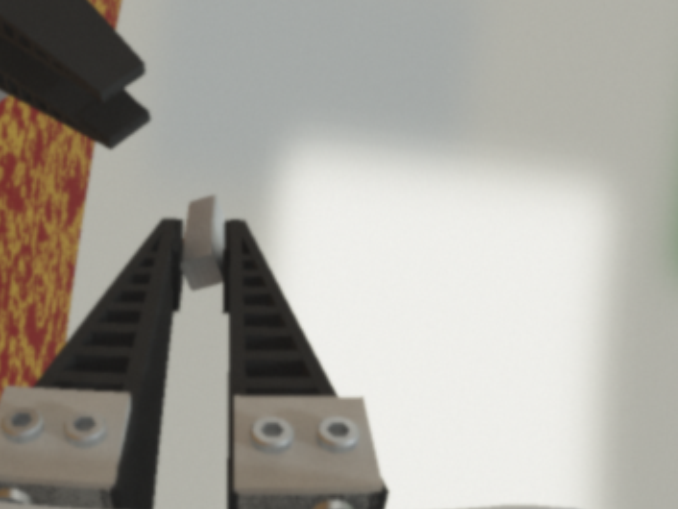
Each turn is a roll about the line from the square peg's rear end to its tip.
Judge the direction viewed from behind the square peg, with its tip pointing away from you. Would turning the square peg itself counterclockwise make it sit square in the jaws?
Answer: No
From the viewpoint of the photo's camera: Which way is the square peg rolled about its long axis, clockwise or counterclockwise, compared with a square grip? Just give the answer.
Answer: Counterclockwise
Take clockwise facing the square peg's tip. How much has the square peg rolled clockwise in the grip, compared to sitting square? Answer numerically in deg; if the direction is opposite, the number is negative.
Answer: 19.9
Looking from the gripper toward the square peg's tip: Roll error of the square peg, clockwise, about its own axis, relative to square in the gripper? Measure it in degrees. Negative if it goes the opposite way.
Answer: -19.9
